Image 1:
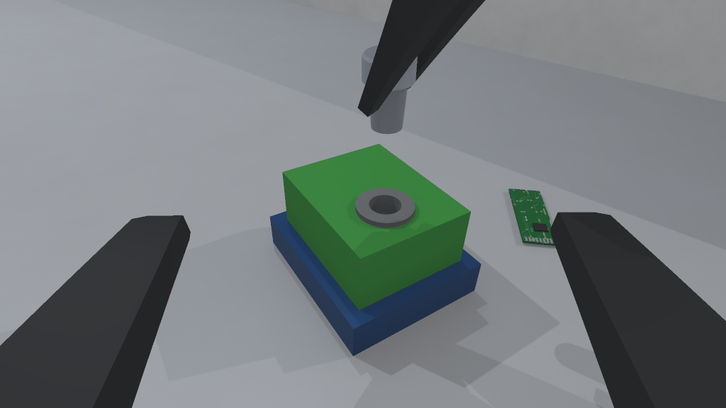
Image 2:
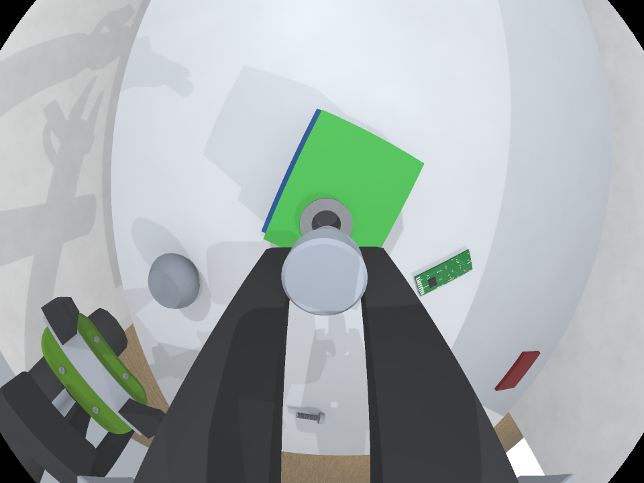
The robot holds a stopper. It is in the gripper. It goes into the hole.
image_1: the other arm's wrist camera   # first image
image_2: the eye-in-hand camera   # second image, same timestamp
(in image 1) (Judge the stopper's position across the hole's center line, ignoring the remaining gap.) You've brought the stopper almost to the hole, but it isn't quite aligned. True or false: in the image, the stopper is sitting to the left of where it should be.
True
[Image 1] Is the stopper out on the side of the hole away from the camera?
Yes
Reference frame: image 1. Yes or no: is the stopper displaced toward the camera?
No
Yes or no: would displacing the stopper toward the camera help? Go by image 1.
Yes
